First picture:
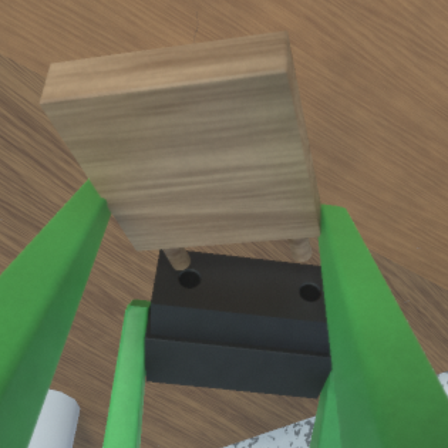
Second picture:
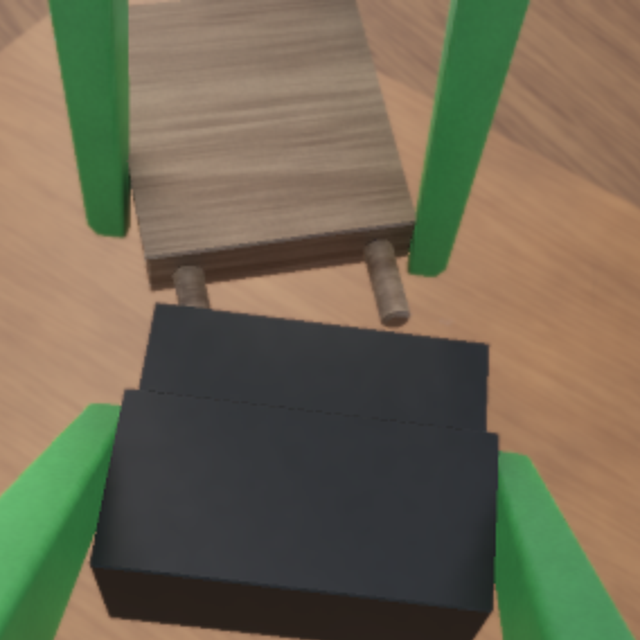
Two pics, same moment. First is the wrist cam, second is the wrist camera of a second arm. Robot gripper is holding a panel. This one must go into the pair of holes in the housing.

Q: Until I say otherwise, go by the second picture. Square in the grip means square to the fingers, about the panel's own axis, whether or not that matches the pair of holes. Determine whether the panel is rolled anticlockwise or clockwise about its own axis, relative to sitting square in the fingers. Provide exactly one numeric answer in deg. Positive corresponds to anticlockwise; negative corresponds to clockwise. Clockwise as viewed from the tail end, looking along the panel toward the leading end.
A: 1

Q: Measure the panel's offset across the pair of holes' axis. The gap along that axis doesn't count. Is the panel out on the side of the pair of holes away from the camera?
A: Yes

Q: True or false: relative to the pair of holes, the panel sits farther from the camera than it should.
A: True

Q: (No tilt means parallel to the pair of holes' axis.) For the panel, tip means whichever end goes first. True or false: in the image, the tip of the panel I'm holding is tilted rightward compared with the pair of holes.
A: True

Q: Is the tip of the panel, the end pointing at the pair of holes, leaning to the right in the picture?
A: Yes

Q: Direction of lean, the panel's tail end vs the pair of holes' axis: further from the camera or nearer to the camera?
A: nearer

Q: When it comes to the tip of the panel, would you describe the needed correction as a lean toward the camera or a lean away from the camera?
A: Toward
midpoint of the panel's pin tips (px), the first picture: [241, 258]
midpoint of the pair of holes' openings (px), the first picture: [250, 285]
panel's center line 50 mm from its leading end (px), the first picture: [182, 117]
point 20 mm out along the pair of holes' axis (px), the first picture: [260, 236]
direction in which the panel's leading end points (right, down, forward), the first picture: [0.20, 0.51, 0.84]
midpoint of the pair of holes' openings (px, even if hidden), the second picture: [319, 356]
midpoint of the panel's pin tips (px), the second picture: [301, 336]
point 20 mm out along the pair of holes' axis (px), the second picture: [332, 248]
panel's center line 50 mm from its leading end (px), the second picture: [240, 74]
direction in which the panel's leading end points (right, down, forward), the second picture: [0.21, 0.93, -0.29]
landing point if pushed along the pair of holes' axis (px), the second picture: [297, 367]
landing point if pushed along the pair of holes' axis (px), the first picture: [238, 271]

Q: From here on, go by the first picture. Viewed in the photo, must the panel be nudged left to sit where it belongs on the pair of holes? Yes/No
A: No

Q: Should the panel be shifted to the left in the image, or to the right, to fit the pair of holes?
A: It should be shifted to the right.

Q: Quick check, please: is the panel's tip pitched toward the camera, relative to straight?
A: No
